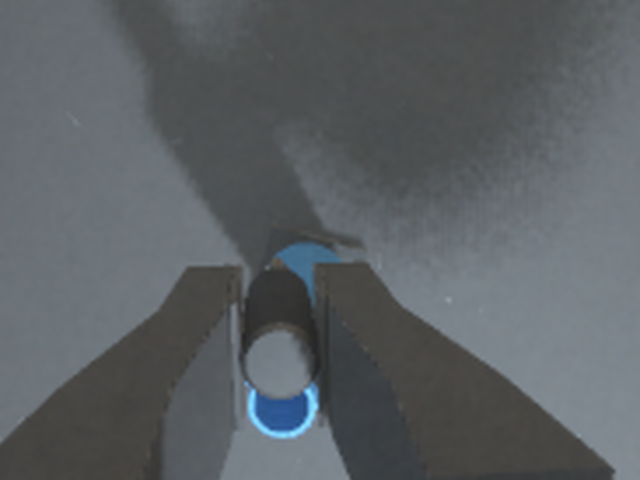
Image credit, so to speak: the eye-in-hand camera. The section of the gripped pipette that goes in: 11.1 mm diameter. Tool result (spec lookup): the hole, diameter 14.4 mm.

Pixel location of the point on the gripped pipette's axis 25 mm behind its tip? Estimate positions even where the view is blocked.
(277, 289)
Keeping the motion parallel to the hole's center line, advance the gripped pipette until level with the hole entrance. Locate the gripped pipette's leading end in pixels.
(281, 249)
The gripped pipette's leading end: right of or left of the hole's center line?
Left
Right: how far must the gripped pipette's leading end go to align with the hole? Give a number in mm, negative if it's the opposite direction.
+9.7
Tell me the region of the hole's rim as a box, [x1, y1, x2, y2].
[253, 379, 309, 432]
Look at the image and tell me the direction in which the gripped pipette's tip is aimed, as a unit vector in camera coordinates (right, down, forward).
[-0.07, -0.29, 0.95]
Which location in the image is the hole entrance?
(281, 406)
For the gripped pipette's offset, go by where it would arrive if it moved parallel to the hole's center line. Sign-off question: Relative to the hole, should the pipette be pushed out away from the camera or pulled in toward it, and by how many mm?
Out away from the camera, 38.4 mm
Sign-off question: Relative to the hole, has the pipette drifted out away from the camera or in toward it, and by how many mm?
In toward the camera, 38.4 mm
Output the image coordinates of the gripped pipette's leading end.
(277, 261)
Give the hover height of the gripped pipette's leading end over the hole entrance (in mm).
13.4
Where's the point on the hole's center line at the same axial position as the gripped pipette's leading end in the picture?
(277, 426)
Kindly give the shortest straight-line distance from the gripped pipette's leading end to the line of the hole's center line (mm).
39.6
